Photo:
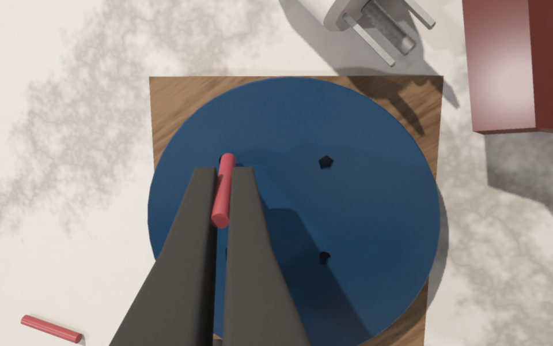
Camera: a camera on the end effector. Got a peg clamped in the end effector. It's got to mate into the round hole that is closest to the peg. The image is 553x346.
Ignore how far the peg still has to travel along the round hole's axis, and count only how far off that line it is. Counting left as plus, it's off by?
-1.2 mm
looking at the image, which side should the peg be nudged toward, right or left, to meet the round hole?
left
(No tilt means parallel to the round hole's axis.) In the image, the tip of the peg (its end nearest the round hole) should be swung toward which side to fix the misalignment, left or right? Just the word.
right
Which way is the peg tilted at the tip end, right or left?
Left
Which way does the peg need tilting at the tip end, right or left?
Right
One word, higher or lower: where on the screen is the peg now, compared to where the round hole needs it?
higher
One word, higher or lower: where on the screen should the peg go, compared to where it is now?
lower
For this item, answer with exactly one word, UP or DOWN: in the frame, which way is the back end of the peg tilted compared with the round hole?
DOWN
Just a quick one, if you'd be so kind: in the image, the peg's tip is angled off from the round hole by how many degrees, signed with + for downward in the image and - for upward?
-19°
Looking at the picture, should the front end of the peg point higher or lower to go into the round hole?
lower
